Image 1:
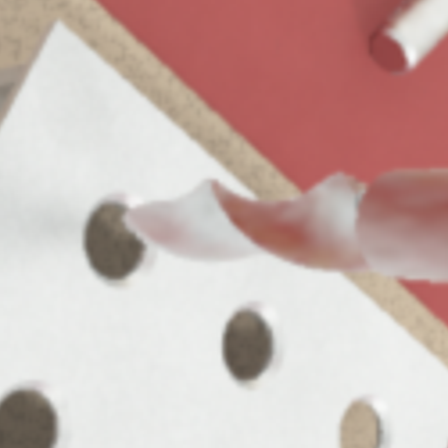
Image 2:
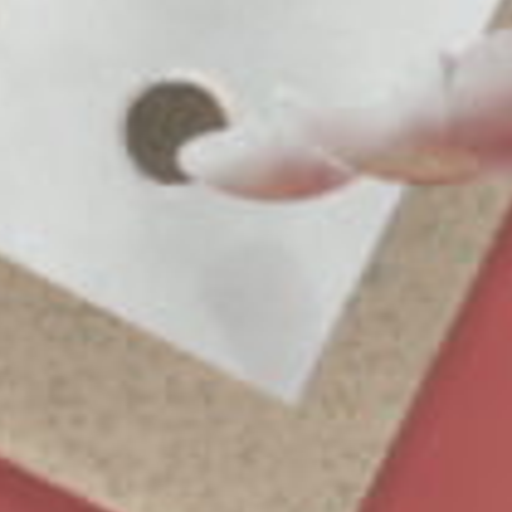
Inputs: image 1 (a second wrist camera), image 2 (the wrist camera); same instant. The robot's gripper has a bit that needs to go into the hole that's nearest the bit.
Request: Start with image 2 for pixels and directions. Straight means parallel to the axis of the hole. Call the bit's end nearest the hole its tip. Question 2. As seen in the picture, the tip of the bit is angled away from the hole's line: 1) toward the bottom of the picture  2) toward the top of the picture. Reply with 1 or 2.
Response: 1
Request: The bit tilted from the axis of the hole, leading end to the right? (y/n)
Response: No
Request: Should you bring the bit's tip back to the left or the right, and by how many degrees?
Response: The right, 11°
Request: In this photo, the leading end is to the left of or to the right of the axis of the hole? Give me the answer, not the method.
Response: Right
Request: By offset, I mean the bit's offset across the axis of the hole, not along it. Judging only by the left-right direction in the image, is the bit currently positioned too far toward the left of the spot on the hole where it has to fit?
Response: No
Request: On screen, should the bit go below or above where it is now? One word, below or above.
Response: above
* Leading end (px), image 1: [158, 218]
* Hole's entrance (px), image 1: [121, 240]
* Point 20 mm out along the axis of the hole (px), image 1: [232, 234]
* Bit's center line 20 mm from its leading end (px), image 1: [251, 220]
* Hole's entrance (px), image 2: [179, 132]
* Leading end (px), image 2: [226, 154]
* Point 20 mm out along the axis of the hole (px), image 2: [233, 128]
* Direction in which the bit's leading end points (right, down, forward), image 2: [-0.41, 0.08, 0.91]
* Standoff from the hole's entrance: 9.5 mm
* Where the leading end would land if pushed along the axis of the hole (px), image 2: [201, 155]
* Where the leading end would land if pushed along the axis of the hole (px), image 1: [108, 222]
